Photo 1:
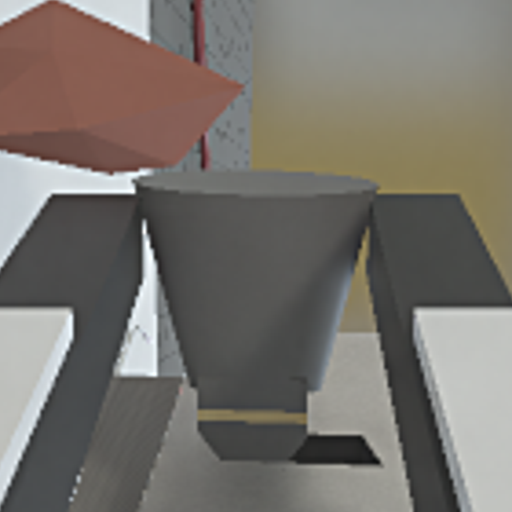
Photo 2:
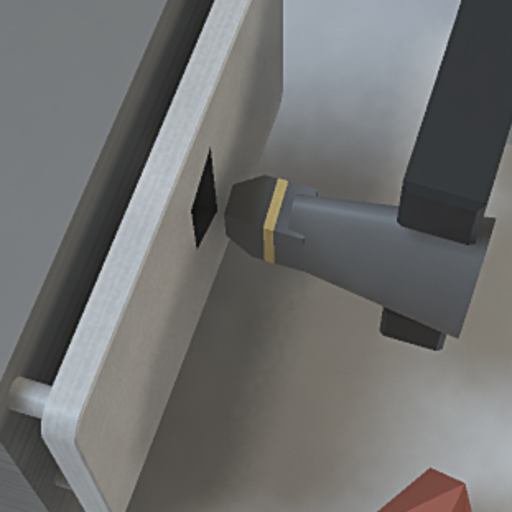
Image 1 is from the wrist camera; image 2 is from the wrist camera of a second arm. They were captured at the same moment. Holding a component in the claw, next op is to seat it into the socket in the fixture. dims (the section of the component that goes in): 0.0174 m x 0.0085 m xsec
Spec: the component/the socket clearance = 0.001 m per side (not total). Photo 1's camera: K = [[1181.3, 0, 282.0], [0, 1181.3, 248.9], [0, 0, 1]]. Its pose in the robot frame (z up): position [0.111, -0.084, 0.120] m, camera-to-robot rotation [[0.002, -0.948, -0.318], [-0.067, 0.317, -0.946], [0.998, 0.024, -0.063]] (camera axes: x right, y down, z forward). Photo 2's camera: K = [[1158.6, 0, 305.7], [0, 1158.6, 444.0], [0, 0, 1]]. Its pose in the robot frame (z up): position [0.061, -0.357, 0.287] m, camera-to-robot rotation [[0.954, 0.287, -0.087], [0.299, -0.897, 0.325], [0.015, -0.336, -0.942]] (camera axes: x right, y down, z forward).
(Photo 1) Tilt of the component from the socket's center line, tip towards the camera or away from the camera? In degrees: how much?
0°
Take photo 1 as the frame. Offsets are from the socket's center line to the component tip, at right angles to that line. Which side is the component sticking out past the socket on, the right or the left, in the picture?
left
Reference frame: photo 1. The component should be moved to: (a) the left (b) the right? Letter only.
b
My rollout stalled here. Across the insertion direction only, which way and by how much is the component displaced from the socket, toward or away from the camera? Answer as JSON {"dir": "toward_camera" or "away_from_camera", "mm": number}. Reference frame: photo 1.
{"dir": "toward_camera", "mm": 5.3}
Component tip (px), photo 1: (255, 453)
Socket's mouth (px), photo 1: (323, 449)
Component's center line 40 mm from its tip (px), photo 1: (254, 219)
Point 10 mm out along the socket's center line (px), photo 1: (324, 395)
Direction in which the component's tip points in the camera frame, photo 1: [-0.01, 0.95, 0.32]
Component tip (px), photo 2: (229, 212)
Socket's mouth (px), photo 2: (204, 205)
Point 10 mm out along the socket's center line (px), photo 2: (260, 221)
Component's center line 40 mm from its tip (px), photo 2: (443, 273)
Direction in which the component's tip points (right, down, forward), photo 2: [-0.95, -0.29, 0.09]
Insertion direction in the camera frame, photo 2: [-0.95, -0.29, 0.09]
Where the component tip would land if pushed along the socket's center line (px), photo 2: (219, 209)
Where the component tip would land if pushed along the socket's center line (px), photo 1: (255, 464)
